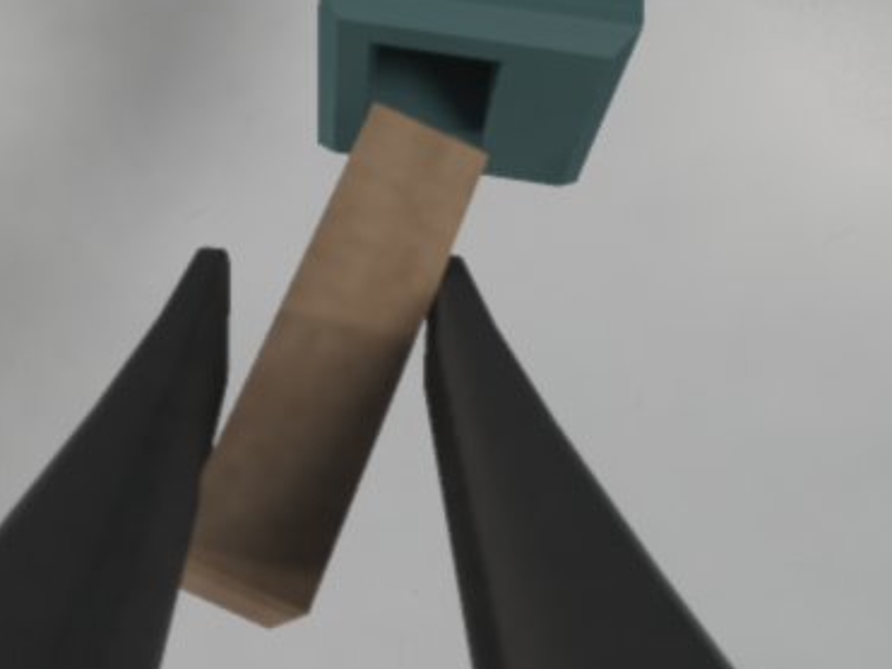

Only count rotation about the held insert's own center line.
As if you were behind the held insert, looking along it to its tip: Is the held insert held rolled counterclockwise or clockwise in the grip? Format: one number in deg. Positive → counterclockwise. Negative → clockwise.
-11
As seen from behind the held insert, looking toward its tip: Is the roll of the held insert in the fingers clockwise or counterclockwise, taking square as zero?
Clockwise
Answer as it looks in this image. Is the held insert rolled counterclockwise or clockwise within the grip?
Clockwise
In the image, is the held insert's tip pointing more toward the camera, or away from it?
Away
